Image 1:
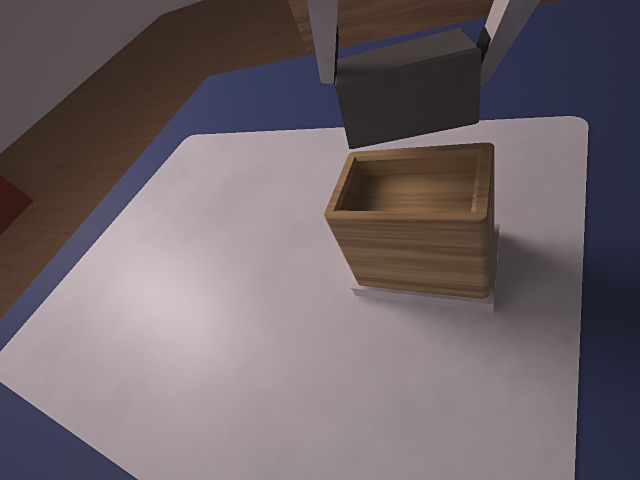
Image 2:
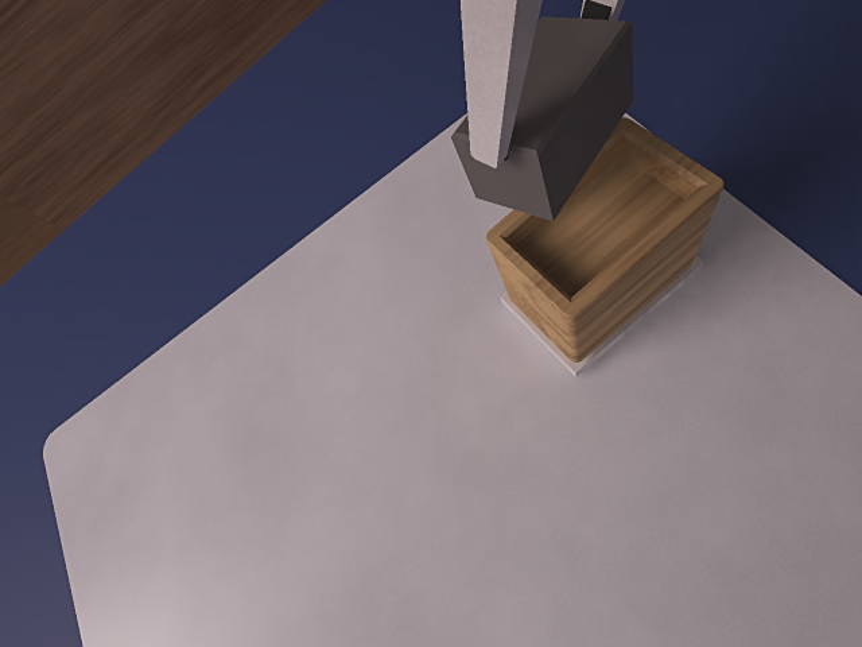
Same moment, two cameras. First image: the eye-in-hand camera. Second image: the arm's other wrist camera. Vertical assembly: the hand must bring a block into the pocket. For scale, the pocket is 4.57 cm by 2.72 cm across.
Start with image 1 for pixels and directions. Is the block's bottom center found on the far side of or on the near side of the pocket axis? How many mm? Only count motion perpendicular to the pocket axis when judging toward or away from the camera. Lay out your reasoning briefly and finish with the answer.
Image 1: bottom at (407, 122), pocket at (406, 180)
Image 2: bottom at (554, 152), pocket at (598, 210)
Let g be the gap along the axis, d the offset away from image 1's camera, and s the offset to the right in image 1
s ≈ 4.6 mm
In image 1 it looks 19.8 mm out along the axis: 0.74 g + 0.67 d - 0.02 s = 19.8
In image 2 it looks -11.7 mm across the axis (right is positive): -0.89 d + 0.45 s = -11.7
Solving: g = 12.9 mm, d = 15.5 mm
Answer: far side, 15.5 mm

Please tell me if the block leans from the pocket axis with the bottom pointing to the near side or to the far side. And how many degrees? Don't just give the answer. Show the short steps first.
Bottom at (407, 122)
20 mm back along its center line: (401, 65)
If it were straight, that would be at (397, 70)
The difference has a component of 4.0 px to the far side
At about 1.48 px/mm, that's 4.0 / 1.48 = 2.7 mm
Its tail end leans asin(2.7 / 20) = 8° that way, so its bottom points to the near side
Answer: near side, 8°

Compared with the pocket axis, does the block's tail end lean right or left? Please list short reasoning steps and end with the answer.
Bottom at (407, 122)
20 mm back along its center line: (401, 65)
If it were straight, that would be at (397, 70)
The difference has a component of 5.6 px right
At about 3.26 px/mm, that's 5.6 / 3.26 = 1.7 mm
Its tail end leans asin(1.7 / 20) = 5° that way, so its bottom points left
Answer: right

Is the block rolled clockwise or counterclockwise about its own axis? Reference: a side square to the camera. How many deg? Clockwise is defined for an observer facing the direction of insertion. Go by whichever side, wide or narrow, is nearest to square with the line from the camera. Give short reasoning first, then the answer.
Across its bottom, its midline runs from (351, 134) to (467, 110)
Square to the camera, that would run from (351, 132) to (468, 111)
So it's rolled about 4° counterclockwise
Answer: counterclockwise, 4°

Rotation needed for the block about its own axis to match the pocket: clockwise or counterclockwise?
clockwise

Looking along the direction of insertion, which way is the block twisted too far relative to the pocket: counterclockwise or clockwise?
counterclockwise
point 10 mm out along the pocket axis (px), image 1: (401, 159)
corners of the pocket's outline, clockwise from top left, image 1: (356, 158), (478, 151), (470, 208), (337, 208)
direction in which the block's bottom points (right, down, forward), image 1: [0.25, 0.73, 0.64]
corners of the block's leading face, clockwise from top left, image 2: (555, 94), (628, 105), (552, 220), (481, 198)
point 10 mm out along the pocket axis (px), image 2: (598, 190)
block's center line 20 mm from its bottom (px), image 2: (541, 90)
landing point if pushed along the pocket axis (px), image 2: (557, 180)
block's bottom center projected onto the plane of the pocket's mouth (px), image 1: (413, 150)

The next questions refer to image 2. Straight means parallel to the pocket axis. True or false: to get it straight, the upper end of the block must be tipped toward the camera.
True

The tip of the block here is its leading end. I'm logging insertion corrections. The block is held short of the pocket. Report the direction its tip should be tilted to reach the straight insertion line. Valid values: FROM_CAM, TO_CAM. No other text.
FROM_CAM
